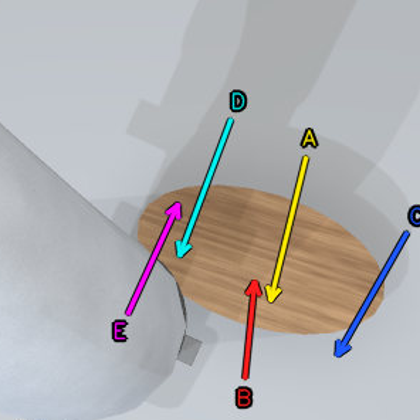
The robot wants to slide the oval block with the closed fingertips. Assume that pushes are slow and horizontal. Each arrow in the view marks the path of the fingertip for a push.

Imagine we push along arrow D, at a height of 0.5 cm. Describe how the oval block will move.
It slides, and turns counterclockwise by about 35° (seen from above).
